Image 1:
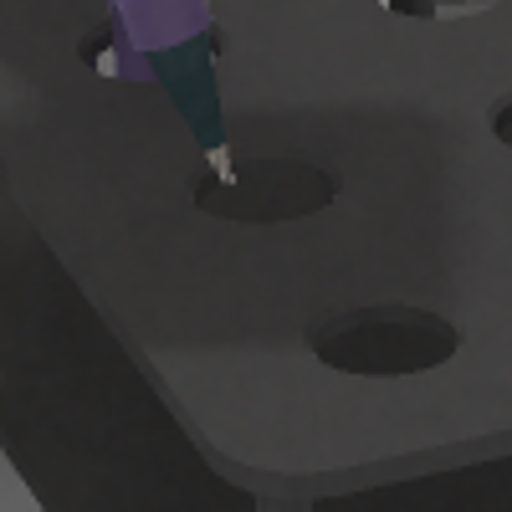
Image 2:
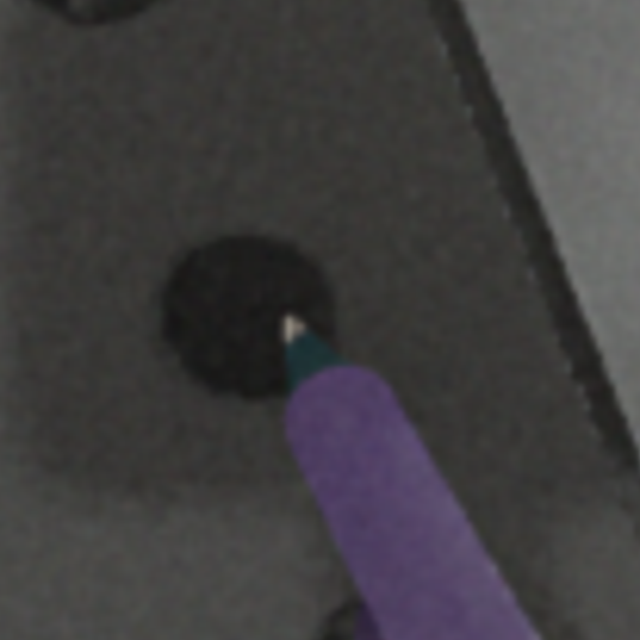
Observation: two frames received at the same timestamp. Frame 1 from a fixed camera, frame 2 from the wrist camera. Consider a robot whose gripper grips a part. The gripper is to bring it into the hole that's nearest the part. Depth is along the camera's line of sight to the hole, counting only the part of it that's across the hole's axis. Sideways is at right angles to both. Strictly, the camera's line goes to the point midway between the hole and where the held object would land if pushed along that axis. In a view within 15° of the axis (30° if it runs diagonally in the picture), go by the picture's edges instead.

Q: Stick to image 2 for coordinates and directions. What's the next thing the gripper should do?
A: Swing the part's tail end 20 deg to the left and 3 deg toward the viewer, pivoting on its leading end. Move the part 3 mm to the left. Then slide it straight in.
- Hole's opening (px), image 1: (264, 183)
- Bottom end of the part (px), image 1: (229, 183)
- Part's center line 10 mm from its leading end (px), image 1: (192, 86)
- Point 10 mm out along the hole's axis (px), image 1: (260, 88)
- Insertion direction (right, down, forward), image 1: [0.04, 0.75, 0.66]
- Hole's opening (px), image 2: (245, 323)
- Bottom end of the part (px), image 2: (290, 322)
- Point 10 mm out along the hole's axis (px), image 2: (230, 362)
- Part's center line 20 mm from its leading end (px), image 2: (356, 448)
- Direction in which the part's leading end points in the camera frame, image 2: [-0.31, -0.23, 0.92]
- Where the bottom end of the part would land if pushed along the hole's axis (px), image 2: (290, 321)
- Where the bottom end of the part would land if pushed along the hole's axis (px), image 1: (229, 186)
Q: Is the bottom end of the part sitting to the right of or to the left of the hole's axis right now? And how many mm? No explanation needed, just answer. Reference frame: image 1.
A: Left, 3 mm
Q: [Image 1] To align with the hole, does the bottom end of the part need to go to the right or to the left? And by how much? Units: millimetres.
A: Right, 3 mm
